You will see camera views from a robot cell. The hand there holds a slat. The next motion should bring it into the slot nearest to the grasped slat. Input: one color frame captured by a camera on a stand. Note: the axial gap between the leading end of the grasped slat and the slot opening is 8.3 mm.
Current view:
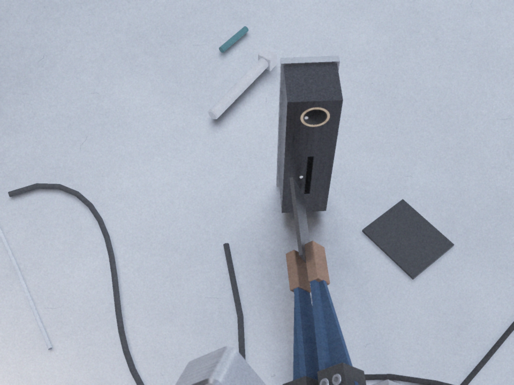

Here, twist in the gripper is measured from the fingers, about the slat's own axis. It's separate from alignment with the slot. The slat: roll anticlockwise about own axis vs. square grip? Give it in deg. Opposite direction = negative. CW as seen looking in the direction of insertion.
-25

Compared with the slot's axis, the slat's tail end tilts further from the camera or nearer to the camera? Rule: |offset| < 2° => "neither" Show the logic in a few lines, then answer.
Leading end at (296, 186)
30 mm back along its center line: (302, 231)
If it were straight, that would be at (301, 226)
The difference has a component of 6.9 px further from the camera
At about 0.82 px/mm, that's 6.9 / 0.82 = 8.4 mm
Its tail end leans asin(8.4 / 30) = 16° that way, so its leading end points nearer to the camera
=> Further

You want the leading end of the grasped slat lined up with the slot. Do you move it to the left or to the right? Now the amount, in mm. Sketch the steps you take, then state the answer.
Leading end at (296, 186), slot at (308, 176)
Gap along the axis ≈ 8.3 mm
Pushed straight in, it lands at (295, 175)
Its miss has a component of 13.0 px to the left
Scale that way ≈ 1.54 px/mm
Offset = 13.0 / 1.54 = 8.4 mm
=> Right, 8.4 mm

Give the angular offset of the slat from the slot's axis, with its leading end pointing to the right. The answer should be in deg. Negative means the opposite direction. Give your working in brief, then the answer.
Leading end at (296, 186)
30 mm back along its center line: (302, 231)
If it were straight, that would be at (301, 226)
The difference has a component of 0.9 px to the right
At about 1.61 px/mm, that's 0.9 / 1.61 = 0.6 mm
Its tail end leans asin(0.6 / 30) = 1° that way, so its leading end points to the left
=> -1

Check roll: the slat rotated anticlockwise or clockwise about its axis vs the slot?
Anticlockwise

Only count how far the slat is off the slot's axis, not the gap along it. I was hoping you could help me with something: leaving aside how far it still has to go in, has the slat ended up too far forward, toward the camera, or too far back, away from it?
forward

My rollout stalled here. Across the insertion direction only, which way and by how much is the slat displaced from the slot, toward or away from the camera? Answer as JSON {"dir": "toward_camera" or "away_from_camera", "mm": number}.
{"dir": "toward_camera", "mm": 2.3}
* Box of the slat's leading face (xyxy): [289, 176, 303, 195]
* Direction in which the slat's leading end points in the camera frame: [-0.10, -0.95, 0.30]
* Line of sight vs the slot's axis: 55°
